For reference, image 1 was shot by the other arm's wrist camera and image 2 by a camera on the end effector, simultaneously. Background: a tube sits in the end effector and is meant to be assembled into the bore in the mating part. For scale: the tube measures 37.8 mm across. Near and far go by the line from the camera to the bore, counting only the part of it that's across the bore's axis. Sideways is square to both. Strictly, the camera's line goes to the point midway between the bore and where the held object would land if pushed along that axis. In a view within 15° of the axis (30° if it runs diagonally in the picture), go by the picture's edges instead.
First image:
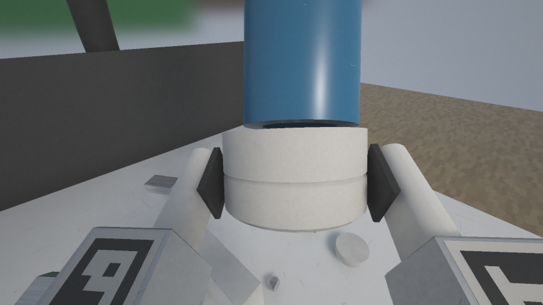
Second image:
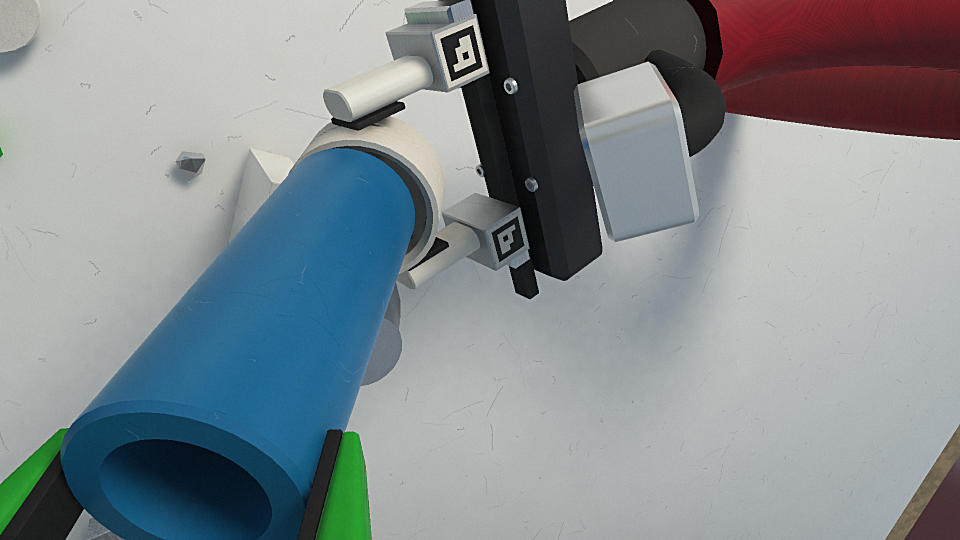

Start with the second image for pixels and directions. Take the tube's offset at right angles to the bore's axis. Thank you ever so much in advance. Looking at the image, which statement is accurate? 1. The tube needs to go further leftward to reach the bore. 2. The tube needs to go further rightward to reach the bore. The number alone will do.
2
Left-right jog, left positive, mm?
-3.2 mm
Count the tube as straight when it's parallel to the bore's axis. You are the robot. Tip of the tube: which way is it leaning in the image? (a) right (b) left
a
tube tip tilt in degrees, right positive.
3
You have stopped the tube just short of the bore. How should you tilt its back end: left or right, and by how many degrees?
Right, 3°
